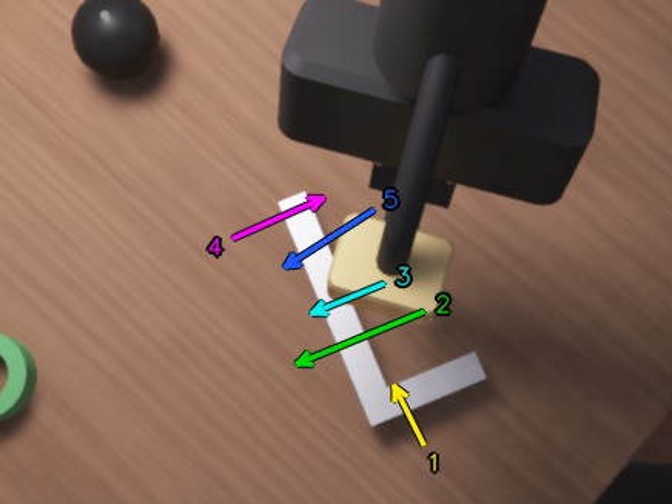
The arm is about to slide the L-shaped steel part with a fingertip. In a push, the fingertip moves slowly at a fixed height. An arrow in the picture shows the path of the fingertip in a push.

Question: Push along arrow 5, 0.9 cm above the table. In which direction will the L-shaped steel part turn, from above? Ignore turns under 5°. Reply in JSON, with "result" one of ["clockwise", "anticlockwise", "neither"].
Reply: {"result": "anticlockwise"}
